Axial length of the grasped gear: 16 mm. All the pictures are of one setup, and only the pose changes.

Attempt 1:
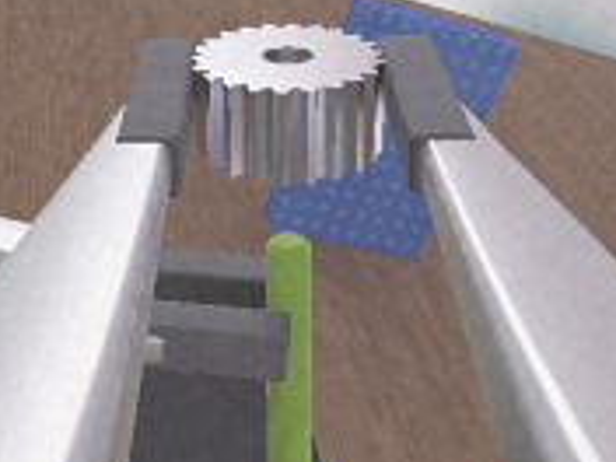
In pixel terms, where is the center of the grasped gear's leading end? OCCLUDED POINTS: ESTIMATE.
x=287, y=141
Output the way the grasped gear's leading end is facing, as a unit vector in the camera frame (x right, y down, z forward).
[0.02, 0.95, 0.31]

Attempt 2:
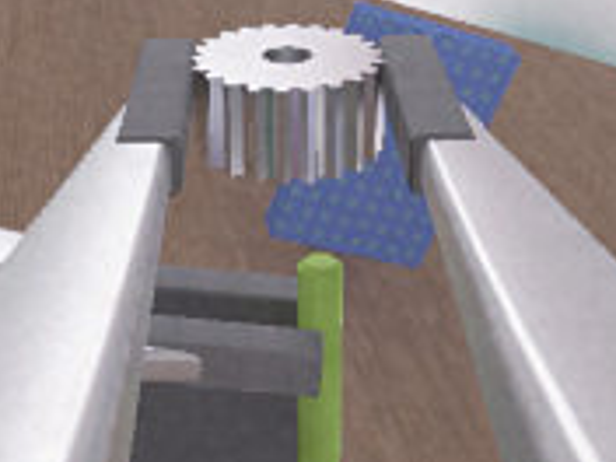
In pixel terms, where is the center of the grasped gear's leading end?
x=288, y=141
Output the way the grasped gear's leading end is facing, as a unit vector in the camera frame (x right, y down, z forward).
[0.03, 0.95, 0.31]

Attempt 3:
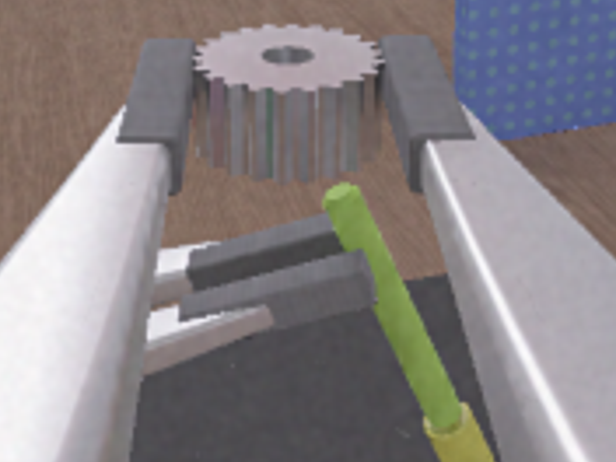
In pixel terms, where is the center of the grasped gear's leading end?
x=287, y=141
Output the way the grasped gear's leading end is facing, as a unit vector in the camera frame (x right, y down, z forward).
[0.02, 0.95, 0.31]

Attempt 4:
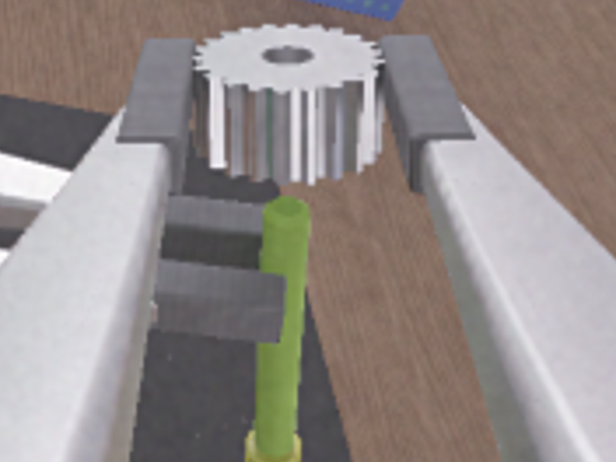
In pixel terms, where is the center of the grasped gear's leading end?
x=287, y=141
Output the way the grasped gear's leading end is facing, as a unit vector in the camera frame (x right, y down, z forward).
[0.02, 0.95, 0.31]

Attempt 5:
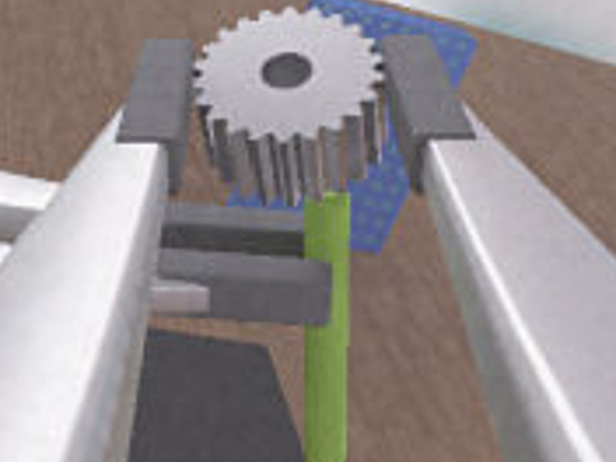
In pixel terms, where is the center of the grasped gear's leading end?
x=294, y=135
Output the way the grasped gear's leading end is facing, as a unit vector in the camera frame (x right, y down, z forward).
[0.13, 0.75, 0.65]

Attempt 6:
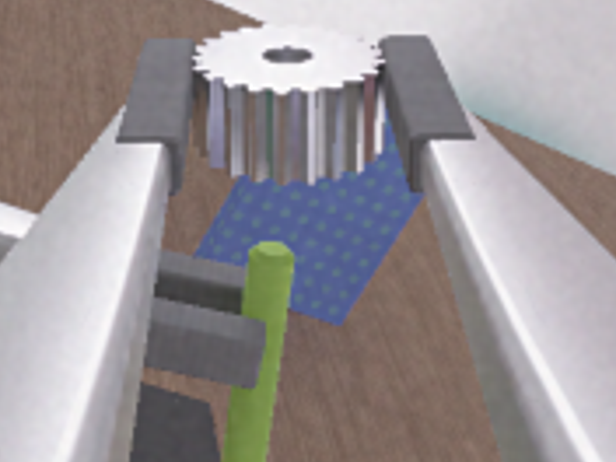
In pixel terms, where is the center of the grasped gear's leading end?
x=287, y=141
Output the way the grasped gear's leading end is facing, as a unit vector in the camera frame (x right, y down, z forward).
[0.02, 0.95, 0.31]

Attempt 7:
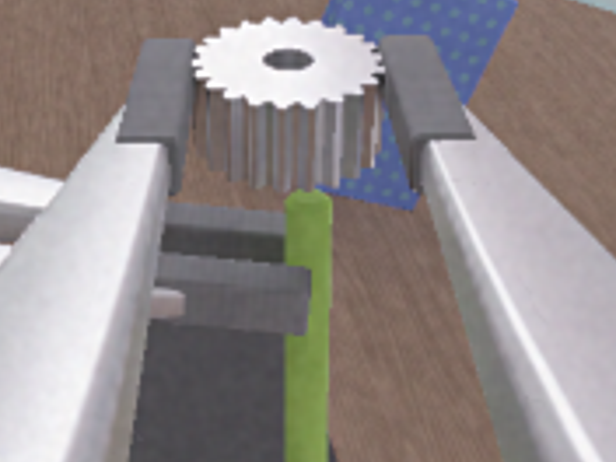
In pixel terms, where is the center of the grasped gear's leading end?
x=286, y=141
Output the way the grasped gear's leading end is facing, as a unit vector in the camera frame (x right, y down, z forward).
[0.01, 0.91, 0.42]

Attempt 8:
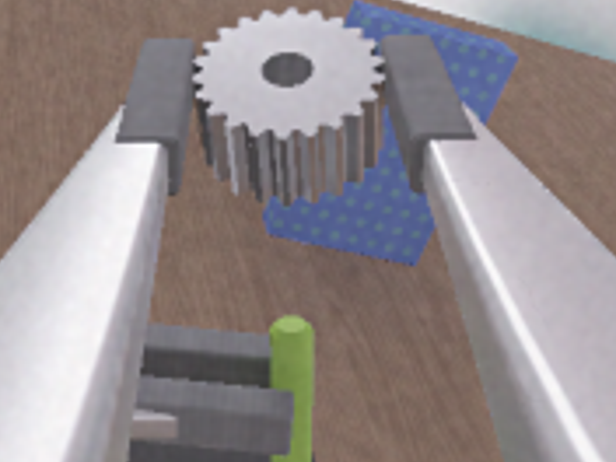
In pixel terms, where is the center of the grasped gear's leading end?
x=291, y=136
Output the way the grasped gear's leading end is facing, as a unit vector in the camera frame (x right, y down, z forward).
[0.08, 0.78, 0.62]
